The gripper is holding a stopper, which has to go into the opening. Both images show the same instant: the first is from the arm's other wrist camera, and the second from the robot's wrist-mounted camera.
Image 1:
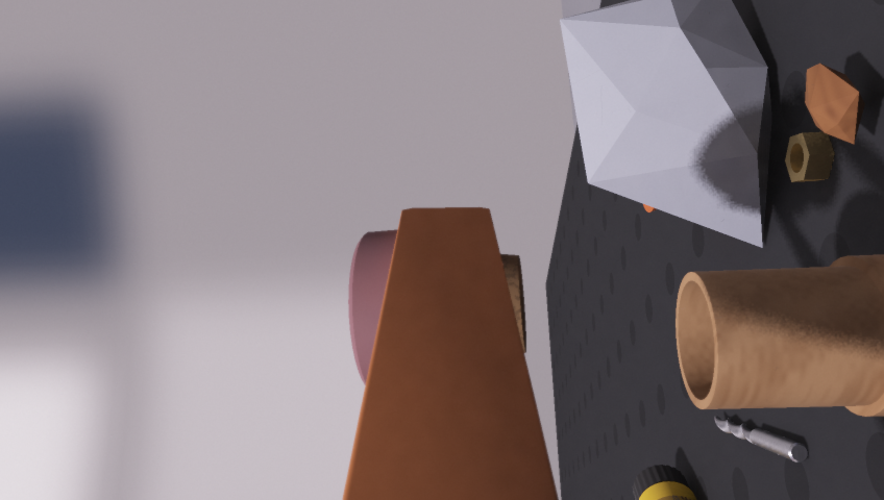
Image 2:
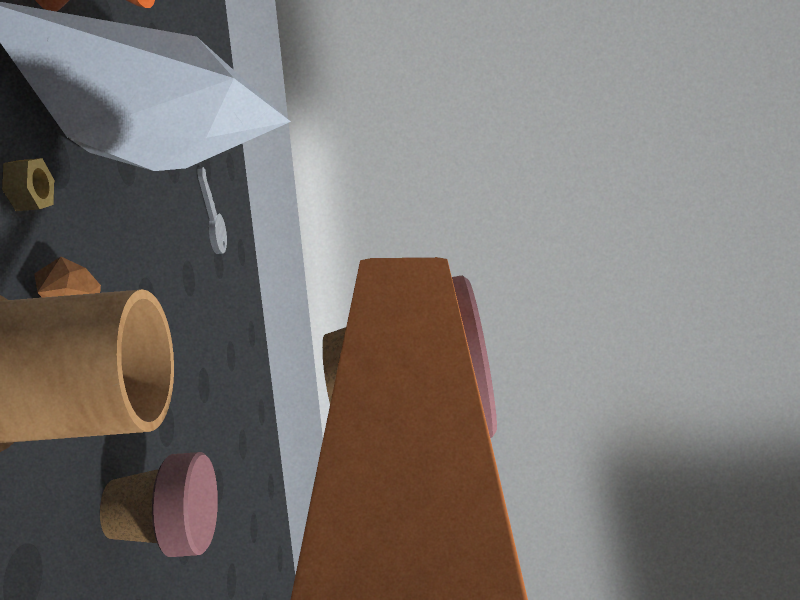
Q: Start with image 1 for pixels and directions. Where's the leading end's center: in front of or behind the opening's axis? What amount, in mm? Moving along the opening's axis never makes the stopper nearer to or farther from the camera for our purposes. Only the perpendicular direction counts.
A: in front, 6.8 mm

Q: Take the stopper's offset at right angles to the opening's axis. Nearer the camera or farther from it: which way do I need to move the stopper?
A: Farther from it.

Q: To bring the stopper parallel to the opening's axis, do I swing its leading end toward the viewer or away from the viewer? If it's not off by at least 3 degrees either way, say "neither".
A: away

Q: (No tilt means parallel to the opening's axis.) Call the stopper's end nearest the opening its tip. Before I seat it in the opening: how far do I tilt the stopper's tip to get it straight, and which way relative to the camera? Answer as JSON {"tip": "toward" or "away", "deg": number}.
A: {"tip": "away", "deg": 5}

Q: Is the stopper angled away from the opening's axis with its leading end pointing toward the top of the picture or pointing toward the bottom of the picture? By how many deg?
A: up, 1 degree

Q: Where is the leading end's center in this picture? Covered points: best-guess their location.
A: (522, 303)

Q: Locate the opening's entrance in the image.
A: (694, 339)

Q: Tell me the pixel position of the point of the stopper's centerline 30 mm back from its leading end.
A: (372, 312)

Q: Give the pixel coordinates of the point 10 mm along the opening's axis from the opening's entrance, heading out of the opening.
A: (643, 341)

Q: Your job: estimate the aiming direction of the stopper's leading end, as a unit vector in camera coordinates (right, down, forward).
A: [0.98, -0.07, -0.16]

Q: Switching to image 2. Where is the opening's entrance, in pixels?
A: (148, 359)

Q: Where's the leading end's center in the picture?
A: (332, 380)

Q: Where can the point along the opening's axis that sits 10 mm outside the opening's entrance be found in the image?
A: (200, 355)

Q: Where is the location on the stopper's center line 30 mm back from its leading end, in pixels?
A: (479, 355)

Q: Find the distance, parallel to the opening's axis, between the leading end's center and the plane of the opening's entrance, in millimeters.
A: 34.1 mm

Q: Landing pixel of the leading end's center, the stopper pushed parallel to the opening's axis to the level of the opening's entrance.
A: (165, 393)

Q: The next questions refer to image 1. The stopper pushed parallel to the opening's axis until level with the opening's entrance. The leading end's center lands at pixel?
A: (702, 297)
